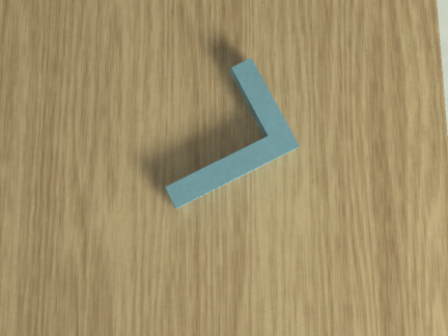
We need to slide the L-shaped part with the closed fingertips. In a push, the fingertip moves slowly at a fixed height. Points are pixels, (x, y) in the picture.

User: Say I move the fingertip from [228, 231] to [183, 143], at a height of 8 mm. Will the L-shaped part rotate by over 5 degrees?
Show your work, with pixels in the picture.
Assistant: In the picture, it goes mostly up.
The center of mass is at [241, 142].
The push's line passes left of the center of mass.
Pushing up, left of the center of mass, turns it clockwise.
Answer: Yes.
